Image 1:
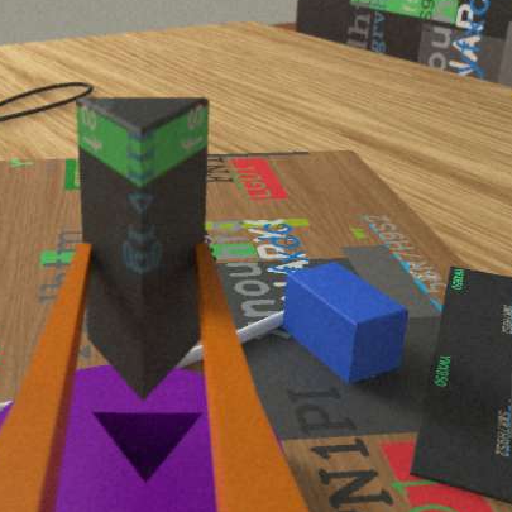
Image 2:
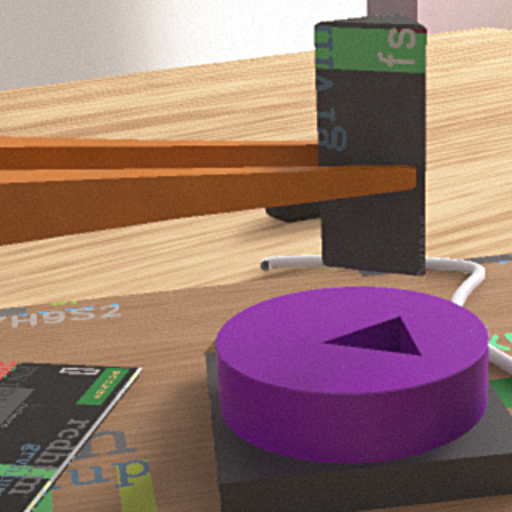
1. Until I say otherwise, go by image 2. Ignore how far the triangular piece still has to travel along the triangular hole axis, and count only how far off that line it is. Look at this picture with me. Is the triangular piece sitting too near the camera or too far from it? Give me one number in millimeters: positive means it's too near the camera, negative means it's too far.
-0.7 mm
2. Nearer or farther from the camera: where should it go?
nearer
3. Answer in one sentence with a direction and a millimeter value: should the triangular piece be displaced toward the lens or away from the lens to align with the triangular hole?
It should be displaced 0.7 mm toward the lens.
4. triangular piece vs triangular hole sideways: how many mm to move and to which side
0.7 mm, left
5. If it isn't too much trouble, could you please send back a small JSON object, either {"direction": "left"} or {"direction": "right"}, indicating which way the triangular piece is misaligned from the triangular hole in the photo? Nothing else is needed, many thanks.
{"direction": "right"}
